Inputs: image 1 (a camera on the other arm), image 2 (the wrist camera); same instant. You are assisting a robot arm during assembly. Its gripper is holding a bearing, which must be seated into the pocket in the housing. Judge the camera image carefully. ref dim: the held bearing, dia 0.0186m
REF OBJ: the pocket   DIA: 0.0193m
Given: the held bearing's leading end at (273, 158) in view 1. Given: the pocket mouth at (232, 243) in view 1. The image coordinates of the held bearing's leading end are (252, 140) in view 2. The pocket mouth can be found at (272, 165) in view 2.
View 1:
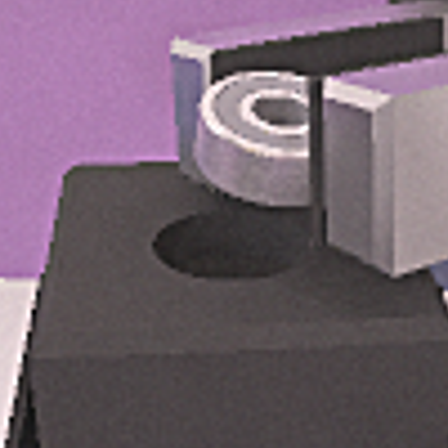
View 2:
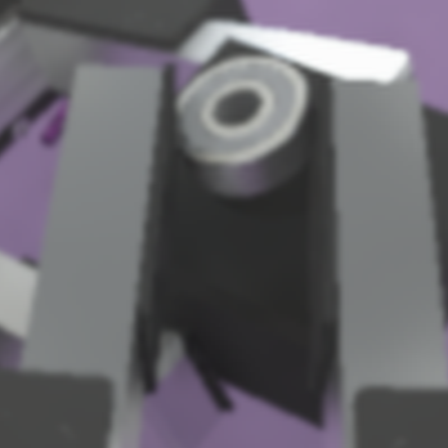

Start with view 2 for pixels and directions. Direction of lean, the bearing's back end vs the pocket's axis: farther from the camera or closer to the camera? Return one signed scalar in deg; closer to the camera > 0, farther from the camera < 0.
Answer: -2

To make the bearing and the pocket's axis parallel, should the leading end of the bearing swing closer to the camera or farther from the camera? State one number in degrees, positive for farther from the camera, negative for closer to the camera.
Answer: 2

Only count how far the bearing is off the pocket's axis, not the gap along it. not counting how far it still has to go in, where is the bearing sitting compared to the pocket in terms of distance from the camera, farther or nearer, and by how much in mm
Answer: nearer, 4.3 mm
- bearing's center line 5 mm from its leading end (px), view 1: (279, 122)
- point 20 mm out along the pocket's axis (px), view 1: (231, 84)
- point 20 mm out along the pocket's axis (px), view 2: (265, 66)
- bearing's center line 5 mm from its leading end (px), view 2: (240, 115)
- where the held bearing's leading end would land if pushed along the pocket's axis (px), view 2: (256, 189)
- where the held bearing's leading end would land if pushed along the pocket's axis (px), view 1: (273, 240)

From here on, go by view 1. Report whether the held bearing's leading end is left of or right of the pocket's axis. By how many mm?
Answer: right, 4.9 mm
